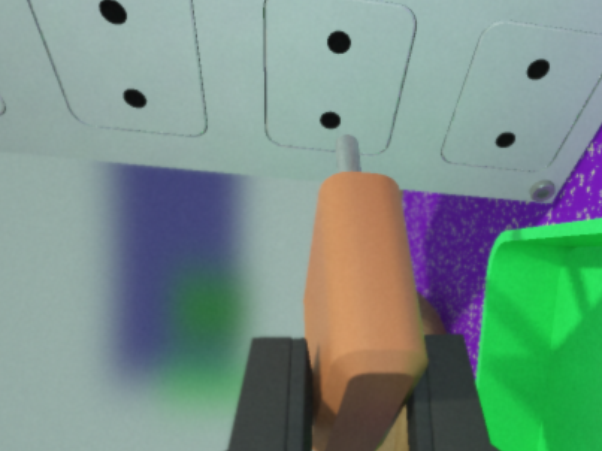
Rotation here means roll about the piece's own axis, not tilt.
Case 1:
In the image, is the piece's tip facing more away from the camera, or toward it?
away

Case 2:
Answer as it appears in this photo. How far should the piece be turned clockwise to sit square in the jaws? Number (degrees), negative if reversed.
-10

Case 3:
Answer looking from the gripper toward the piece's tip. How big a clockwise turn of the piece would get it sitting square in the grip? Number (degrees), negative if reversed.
-10
